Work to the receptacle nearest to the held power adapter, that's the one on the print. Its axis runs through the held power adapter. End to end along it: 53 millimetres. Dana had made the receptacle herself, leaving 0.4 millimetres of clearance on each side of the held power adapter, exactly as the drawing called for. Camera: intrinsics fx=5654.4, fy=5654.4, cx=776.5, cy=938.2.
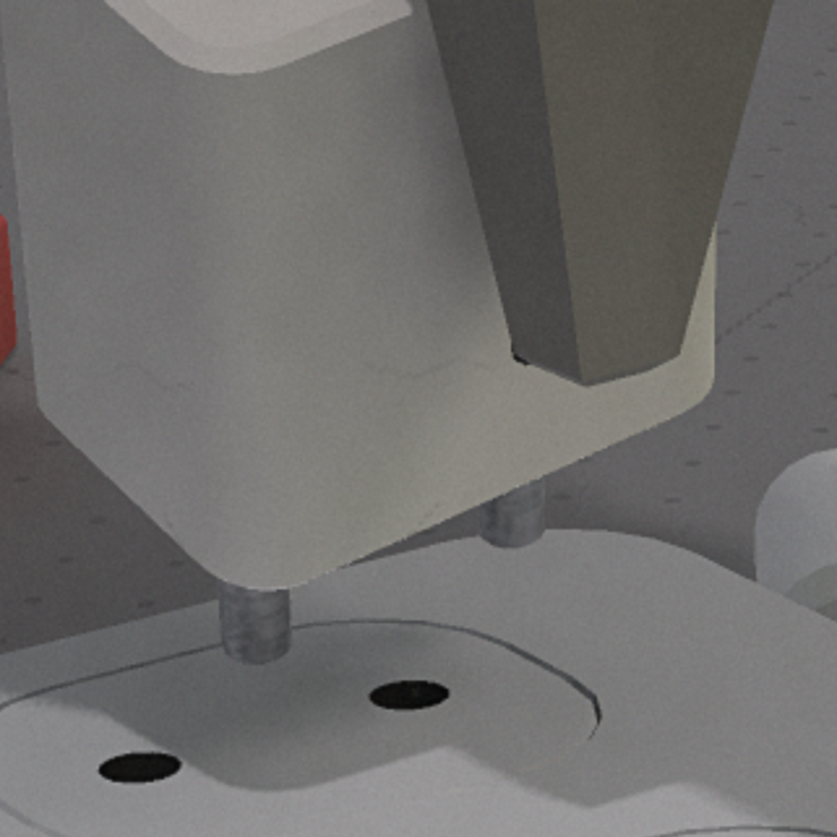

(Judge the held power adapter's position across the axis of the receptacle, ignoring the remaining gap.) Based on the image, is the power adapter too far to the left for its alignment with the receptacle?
No
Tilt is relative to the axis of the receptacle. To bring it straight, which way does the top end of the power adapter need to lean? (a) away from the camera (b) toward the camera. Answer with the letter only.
a
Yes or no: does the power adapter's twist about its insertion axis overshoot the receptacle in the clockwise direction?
No
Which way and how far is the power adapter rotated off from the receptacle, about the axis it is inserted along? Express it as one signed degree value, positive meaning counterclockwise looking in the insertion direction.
+2°
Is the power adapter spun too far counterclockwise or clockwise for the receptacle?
Counterclockwise
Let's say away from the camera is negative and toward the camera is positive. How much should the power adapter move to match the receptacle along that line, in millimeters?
+8 mm
